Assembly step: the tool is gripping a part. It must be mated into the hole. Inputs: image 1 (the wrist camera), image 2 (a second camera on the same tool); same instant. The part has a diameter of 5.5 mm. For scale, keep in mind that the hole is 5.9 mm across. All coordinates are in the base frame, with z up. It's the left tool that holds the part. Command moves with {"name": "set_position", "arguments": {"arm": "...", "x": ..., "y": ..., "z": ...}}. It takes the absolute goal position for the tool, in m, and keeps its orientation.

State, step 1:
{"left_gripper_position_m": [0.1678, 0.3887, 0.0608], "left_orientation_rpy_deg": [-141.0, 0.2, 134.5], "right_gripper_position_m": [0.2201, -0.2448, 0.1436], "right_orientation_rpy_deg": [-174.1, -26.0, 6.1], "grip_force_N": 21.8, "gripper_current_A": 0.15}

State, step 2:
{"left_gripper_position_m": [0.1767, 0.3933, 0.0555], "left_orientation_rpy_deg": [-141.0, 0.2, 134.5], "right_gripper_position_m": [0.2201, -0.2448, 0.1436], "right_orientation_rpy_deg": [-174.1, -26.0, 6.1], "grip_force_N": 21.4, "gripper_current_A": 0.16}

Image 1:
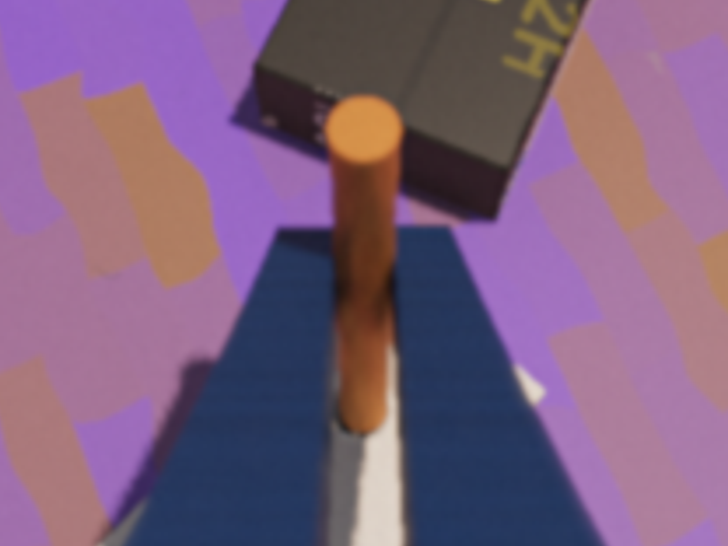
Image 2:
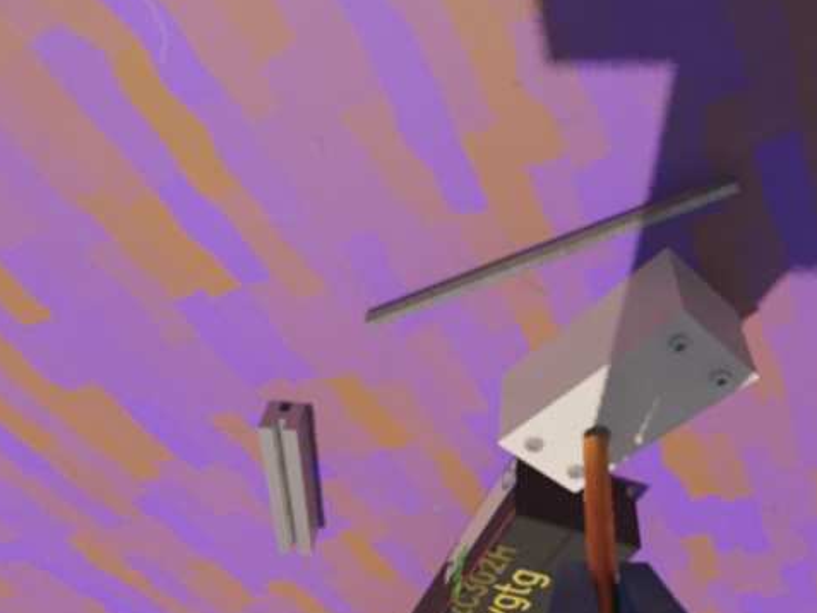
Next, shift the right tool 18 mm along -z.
{"name": "set_position", "arguments": {"arm": "right", "x": 0.2201, "y": -0.2448, "z": 0.1256}}
